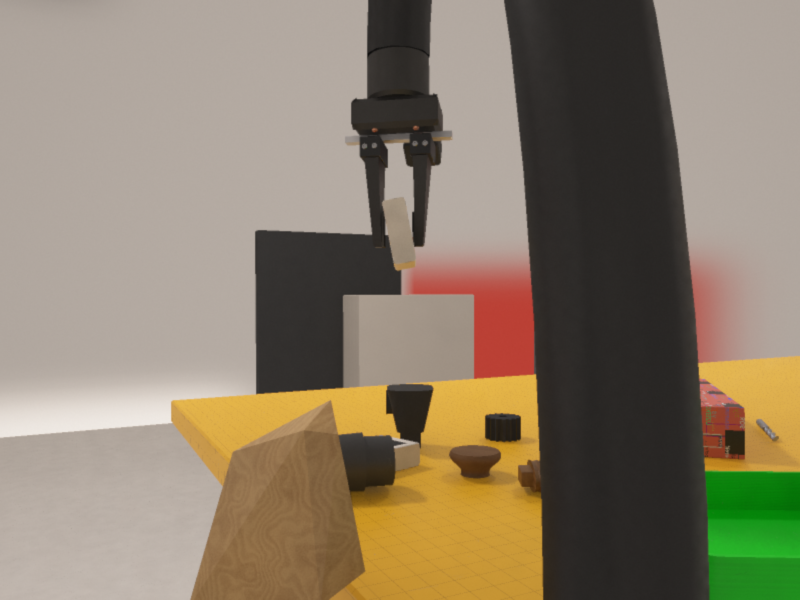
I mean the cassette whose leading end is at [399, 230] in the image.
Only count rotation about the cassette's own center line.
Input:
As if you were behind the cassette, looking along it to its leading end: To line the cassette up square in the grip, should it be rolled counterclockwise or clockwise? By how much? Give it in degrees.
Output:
11° counterclockwise

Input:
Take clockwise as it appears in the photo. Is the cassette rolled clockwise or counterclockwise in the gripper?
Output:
counterclockwise
